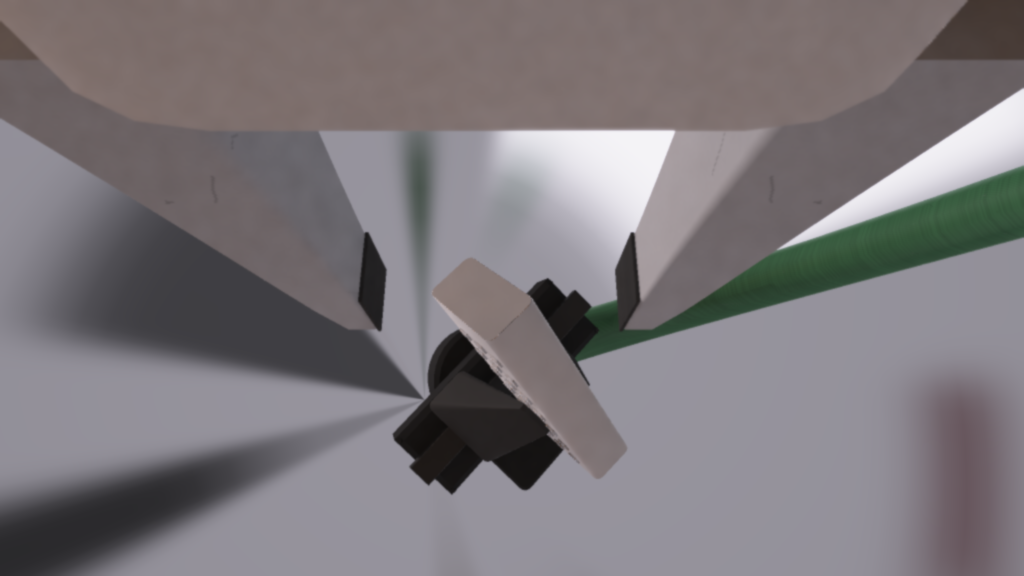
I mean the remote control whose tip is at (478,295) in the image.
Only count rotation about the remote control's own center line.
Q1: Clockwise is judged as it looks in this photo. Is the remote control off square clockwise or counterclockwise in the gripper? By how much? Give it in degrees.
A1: 4° clockwise
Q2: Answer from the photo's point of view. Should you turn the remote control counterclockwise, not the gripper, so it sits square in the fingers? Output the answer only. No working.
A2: Yes
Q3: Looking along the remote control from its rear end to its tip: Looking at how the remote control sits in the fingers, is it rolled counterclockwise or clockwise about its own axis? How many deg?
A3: 4° counterclockwise
